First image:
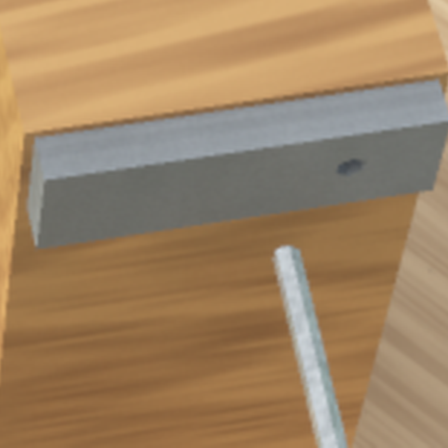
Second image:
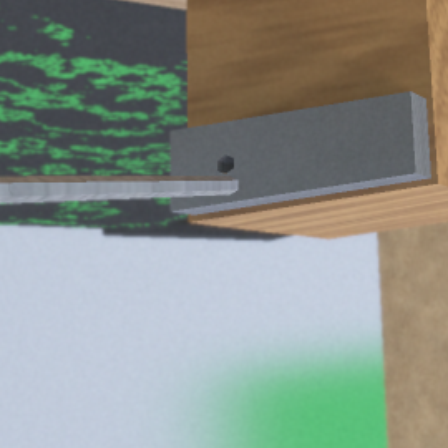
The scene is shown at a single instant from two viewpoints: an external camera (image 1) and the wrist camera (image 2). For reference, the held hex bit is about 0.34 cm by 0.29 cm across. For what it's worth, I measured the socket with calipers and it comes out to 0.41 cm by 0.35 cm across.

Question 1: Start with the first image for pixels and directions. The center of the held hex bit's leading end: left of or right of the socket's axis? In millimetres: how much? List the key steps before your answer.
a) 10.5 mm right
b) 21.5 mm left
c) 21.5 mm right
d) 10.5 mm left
Tip at (286, 253), socket at (350, 167)
Gap along the axis ≈ 14.7 mm
Pushed straight in, it lands at (256, 146)
Its miss has a component of 84.9 px left
Scale that way ≈ 8.12 px/mm
Offset = 84.9 / 8.12 = 10.5 mm
So: d
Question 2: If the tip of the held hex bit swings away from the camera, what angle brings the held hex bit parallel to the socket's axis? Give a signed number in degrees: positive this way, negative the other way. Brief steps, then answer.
If it were straight, the held hex bit would be seen about 63° from end-on
It's seen about 52° from end-on
Its tail end leans 63 - 52 = 11° closer to the camera, so its tip points farther from the camera
So: -11
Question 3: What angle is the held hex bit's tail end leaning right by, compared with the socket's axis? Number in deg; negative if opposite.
-1
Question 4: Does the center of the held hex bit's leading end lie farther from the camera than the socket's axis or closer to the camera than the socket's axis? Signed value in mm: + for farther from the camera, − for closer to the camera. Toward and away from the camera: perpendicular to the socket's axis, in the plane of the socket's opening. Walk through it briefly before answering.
The first image: tip at (286, 253), socket at (350, 167)
The second image: tip at (230, 185), socket at (225, 164)
Let g be the gap along the axis, d the offset away from the first image's camera, and s the offset to the right in the first image
s ≈ -10.5 mm
In the first image it looks 7.5 mm out along the axis: 0.88 g + 0.47 d + 0.01 s = 7.5
In the second image it looks 3.4 mm across the axis (down is positive): -0.82 d + 0.57 s = 3.4
Solving: g = 14.8 mm, d = -11.4 mm
So: -11.4
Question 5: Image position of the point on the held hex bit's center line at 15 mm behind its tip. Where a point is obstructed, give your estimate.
(310, 355)
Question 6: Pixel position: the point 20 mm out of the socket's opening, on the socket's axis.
(393, 311)
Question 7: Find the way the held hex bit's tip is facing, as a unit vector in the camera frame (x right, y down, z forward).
[-0.13, -0.61, 0.78]
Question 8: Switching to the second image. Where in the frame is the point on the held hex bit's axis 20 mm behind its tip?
(140, 187)
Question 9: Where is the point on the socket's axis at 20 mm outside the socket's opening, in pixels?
(136, 144)
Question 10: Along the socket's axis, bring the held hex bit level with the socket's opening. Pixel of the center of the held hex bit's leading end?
(287, 196)
